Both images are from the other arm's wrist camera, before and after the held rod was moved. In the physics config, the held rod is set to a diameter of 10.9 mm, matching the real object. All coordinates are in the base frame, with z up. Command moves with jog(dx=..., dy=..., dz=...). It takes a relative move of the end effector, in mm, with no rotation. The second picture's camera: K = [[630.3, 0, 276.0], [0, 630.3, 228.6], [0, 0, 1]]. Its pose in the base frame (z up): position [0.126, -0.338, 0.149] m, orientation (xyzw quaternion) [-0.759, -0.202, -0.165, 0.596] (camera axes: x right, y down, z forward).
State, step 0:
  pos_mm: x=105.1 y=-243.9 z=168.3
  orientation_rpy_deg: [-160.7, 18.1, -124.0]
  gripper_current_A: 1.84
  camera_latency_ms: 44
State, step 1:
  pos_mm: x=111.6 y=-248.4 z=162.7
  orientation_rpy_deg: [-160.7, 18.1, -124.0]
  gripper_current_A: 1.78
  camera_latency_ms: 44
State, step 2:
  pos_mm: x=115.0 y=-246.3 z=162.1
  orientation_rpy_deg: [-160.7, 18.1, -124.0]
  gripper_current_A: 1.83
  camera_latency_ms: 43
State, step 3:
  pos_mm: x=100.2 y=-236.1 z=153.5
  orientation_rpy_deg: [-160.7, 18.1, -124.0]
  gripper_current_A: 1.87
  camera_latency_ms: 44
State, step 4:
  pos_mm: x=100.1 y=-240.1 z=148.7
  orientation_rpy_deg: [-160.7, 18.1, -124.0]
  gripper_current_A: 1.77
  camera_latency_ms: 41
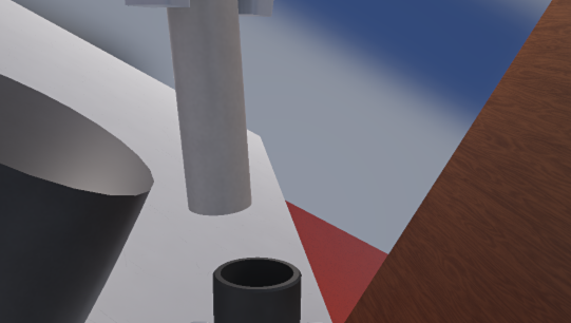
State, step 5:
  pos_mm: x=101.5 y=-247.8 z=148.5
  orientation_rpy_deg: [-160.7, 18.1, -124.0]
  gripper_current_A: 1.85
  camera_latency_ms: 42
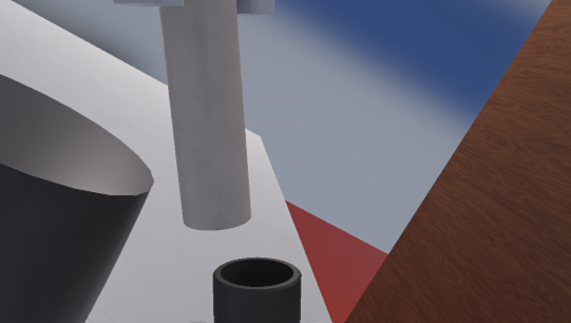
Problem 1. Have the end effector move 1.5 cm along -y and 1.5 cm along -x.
jog(dx=-15.0, dy=-15.0, dz=0.0)
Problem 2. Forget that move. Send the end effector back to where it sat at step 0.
jog(dx=3.6, dy=3.9, dz=19.8)
